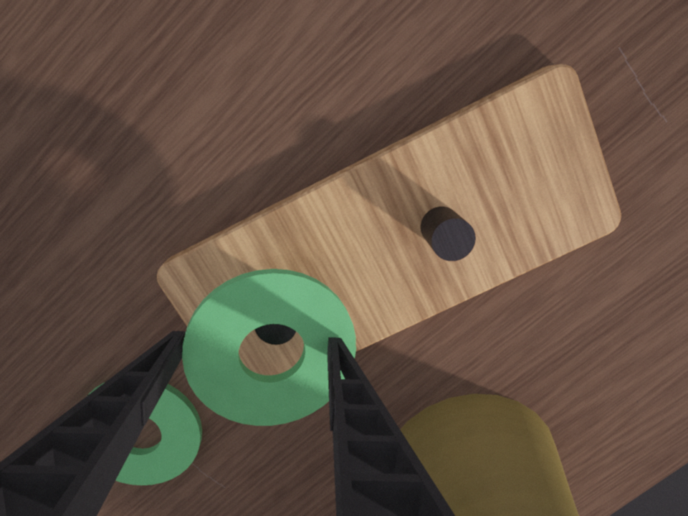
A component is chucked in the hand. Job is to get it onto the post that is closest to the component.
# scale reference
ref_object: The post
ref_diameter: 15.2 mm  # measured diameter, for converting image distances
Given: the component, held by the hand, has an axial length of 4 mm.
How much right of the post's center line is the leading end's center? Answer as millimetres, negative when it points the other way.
-0.1
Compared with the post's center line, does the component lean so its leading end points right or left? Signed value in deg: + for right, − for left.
-9
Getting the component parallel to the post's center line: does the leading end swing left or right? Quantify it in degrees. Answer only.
Right, 9°
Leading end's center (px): (271, 347)
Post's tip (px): (275, 325)
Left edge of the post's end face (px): (254, 322)
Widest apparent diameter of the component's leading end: 170 px
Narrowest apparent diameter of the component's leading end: 147 px
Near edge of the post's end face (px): (279, 306)
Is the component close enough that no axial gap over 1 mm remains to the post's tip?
No
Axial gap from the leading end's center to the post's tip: 15.5 mm
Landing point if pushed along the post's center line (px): (275, 325)
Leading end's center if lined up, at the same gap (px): (271, 347)
